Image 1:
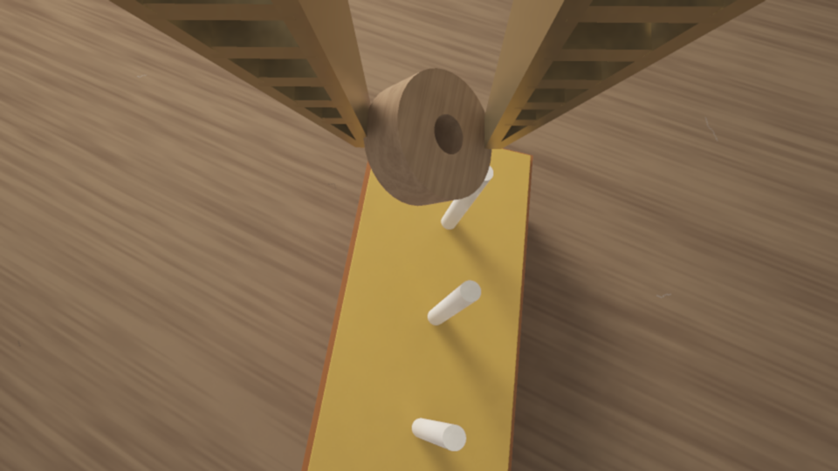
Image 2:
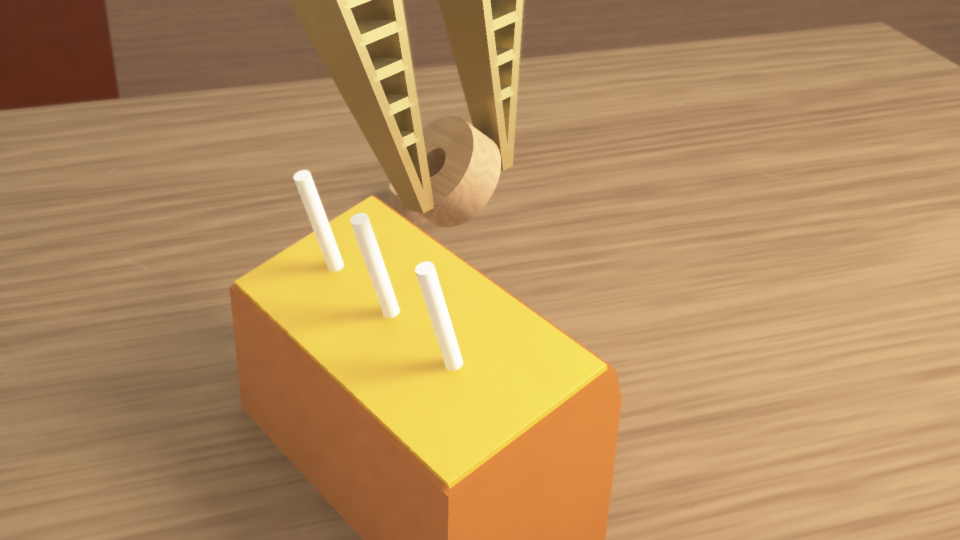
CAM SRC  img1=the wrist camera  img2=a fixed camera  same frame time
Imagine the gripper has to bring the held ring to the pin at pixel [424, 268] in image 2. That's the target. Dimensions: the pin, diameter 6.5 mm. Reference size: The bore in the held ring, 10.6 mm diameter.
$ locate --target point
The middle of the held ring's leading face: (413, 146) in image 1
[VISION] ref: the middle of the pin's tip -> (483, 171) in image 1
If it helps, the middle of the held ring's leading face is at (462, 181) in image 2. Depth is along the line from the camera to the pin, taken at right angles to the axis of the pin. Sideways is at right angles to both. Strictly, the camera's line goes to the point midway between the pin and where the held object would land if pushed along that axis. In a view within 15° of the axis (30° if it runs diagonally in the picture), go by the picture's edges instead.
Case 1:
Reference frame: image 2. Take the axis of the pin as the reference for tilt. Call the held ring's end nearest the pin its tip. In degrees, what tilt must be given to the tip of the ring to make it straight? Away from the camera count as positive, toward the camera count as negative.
-10°
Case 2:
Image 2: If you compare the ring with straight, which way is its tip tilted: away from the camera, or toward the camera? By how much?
Away from the camera, 10 degrees
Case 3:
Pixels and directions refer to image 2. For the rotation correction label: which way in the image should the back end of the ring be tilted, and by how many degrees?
Right, 31°
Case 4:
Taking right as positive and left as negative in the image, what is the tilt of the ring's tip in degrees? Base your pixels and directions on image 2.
31°
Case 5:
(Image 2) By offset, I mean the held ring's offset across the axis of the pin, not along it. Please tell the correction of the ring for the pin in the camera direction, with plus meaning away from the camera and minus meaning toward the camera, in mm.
-18.0 mm
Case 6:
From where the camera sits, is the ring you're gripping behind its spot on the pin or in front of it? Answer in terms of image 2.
Behind
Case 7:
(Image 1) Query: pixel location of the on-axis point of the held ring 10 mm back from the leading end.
(437, 138)
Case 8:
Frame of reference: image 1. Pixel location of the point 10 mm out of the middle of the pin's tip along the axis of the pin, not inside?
(494, 157)
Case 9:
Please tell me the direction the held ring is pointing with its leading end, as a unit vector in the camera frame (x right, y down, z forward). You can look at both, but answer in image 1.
[-0.66, 0.07, 0.75]
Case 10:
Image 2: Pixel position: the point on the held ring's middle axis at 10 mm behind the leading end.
(442, 168)
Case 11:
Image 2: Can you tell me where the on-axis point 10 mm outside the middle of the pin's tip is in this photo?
(417, 245)
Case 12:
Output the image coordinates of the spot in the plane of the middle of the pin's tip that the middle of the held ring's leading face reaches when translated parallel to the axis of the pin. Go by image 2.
(472, 219)
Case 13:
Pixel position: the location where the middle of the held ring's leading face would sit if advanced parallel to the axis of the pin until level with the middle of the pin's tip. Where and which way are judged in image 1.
(403, 173)
